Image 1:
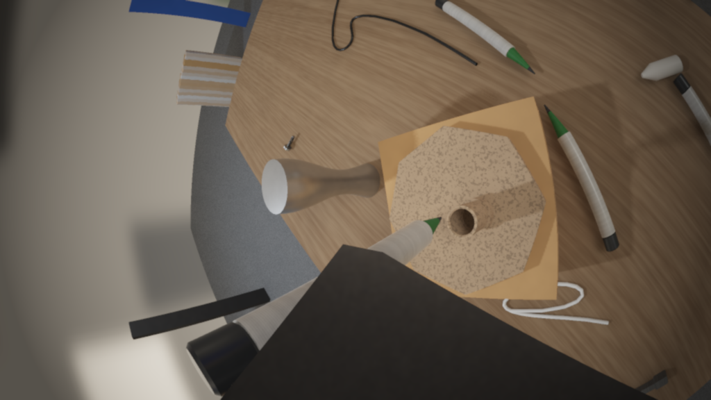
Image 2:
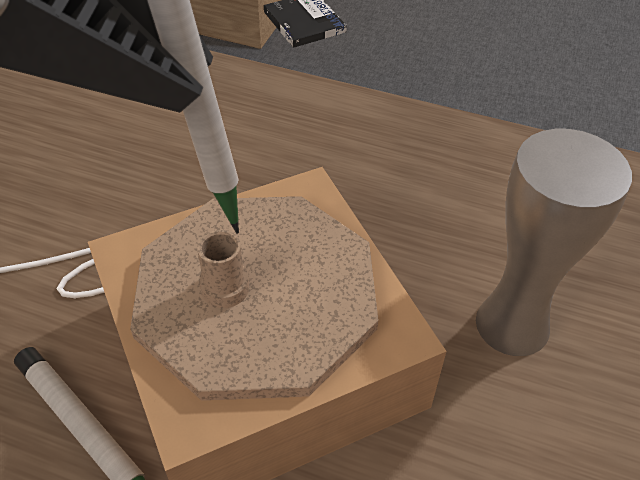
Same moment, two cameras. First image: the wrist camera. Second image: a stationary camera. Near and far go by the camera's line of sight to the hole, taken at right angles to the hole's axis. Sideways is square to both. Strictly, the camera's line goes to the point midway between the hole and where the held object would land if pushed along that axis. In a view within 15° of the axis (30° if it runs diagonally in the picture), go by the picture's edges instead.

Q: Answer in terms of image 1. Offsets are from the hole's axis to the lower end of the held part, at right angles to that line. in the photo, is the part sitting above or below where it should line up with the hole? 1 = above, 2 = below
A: 1

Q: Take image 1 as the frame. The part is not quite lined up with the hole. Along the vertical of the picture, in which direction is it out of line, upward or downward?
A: Upward

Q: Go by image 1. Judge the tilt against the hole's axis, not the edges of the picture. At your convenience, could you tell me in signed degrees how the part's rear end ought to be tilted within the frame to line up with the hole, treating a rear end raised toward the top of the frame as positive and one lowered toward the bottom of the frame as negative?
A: +8°

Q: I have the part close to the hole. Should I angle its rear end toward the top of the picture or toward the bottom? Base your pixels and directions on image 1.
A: Top

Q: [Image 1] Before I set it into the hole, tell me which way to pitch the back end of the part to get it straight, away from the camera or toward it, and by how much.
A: Away from the camera by 4°

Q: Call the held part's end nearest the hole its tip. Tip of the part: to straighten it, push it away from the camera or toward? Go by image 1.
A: Toward

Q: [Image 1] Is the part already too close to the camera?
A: No

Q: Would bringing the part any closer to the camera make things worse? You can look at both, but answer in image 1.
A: No

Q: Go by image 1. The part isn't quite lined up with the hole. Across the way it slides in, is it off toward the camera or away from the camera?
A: away
